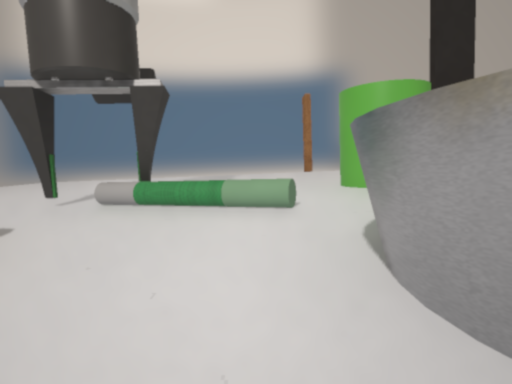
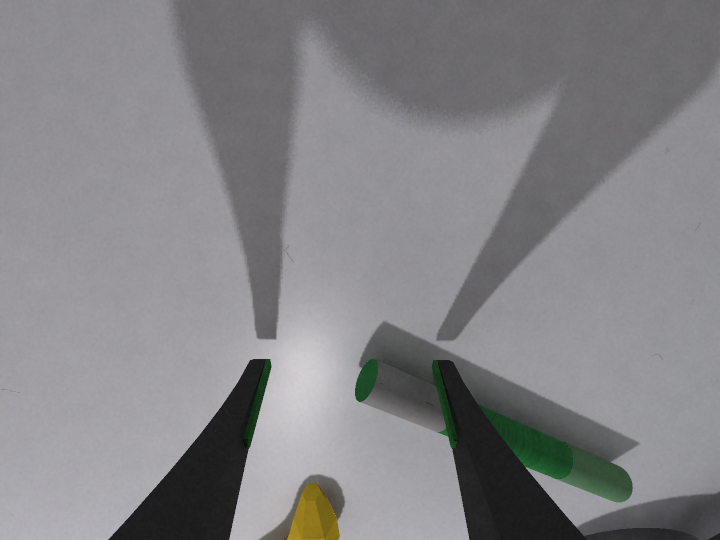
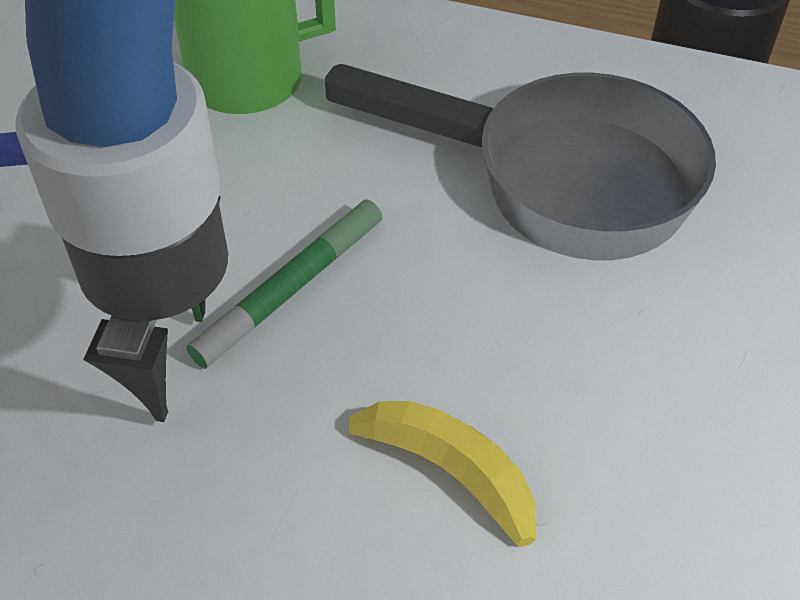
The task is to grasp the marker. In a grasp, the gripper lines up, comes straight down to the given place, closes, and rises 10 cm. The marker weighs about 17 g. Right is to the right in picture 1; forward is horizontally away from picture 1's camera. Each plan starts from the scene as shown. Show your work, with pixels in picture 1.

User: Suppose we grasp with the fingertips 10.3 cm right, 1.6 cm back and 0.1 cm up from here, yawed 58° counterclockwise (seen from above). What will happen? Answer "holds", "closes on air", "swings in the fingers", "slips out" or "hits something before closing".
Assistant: Open fingertips: (216, 195) and (255, 186)
Their height above the table: 0.7 cm
Way in: a finger hits the marker at (212, 182).
Answer: hits something before closing

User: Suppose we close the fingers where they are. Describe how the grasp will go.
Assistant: Open fingertips: (57, 197) and (140, 193)
Their height above the table: 0.6 cm
Way in: clear.
The fingers overlap it by 0.8 cm from their tips.
They only catch its edge, so the first finger pushes it aside.
Answer: A finger catches its edge, and pushes it aside.
